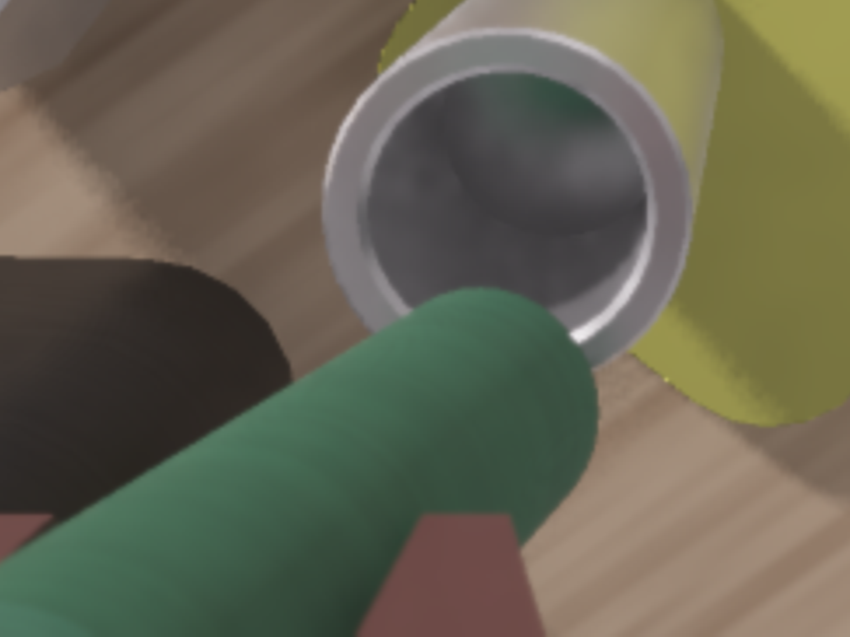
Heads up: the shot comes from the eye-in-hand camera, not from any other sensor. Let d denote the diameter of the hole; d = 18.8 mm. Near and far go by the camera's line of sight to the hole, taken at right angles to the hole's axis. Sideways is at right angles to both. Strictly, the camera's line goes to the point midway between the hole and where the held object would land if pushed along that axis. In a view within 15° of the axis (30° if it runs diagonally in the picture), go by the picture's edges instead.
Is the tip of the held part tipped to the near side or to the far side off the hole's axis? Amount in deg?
far side, 1°
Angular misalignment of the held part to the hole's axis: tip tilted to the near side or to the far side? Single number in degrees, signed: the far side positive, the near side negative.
+1
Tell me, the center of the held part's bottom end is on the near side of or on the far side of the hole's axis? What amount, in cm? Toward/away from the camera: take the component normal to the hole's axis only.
far side, 1.08 cm
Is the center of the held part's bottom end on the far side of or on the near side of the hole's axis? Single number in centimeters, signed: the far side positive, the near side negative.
+1.08
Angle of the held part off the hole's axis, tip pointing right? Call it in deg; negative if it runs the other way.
+11
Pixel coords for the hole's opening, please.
[506, 212]
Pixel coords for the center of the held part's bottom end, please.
[488, 404]
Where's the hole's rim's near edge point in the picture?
[567, 87]
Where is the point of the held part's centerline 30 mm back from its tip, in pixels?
[298, 565]
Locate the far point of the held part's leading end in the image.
[443, 495]
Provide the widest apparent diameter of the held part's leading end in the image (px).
209 px
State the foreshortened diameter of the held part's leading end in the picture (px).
194 px
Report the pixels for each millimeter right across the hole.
15.0
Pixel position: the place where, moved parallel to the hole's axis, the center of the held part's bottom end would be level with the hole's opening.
[496, 384]
